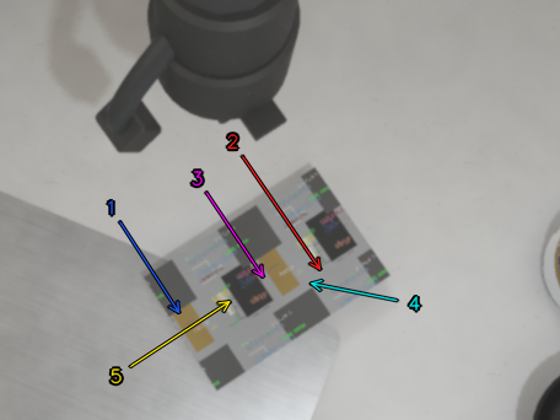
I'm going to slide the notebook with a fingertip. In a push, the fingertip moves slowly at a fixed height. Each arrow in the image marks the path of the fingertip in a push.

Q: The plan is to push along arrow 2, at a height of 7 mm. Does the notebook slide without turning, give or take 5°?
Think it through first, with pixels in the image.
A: The push goes from [242, 156] to [319, 268].
In the image, it goes mostly down.
The center of mass is at [266, 277].
The push's line passes right of the center of mass.
Pushing down, right of the center of mass, turns it clockwise.
Answer: No.
